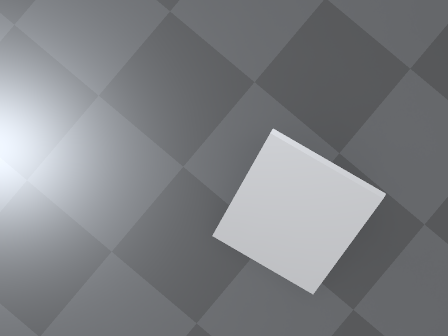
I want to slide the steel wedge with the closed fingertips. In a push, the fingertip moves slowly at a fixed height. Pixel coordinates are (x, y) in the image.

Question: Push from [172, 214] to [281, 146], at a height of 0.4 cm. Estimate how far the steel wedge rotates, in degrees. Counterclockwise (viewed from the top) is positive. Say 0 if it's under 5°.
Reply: -25
